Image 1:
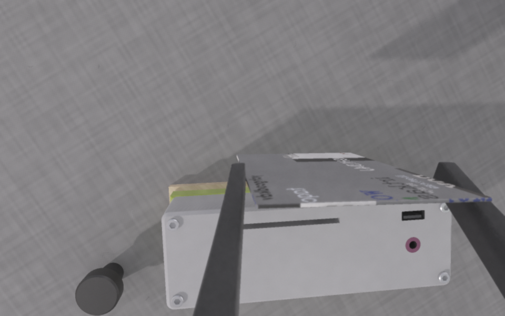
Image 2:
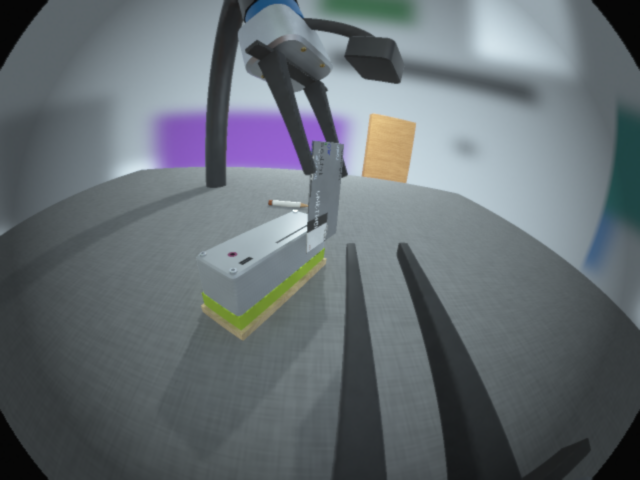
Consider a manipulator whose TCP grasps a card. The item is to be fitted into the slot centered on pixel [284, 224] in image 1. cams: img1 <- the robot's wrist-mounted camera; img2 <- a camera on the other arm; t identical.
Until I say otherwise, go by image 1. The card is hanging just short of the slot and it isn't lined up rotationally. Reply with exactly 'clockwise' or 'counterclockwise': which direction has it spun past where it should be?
clockwise
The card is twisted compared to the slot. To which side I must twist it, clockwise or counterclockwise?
Counterclockwise
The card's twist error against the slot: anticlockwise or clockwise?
The twist error is clockwise.
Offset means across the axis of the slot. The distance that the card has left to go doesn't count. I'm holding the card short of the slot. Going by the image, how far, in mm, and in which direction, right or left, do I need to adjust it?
4 mm, left
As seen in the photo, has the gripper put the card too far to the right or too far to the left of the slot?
It has put it too far to the right.
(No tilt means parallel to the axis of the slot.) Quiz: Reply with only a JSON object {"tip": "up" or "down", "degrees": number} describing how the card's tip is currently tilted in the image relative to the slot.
{"tip": "up", "degrees": 3}
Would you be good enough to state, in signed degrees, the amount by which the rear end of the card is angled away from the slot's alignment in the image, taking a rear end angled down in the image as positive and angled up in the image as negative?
+3°
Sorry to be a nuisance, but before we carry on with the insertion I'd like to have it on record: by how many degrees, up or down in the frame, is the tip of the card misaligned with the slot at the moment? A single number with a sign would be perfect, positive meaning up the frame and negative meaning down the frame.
+3°
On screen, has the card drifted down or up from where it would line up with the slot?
Up
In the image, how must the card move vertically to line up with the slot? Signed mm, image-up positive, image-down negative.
-34 mm
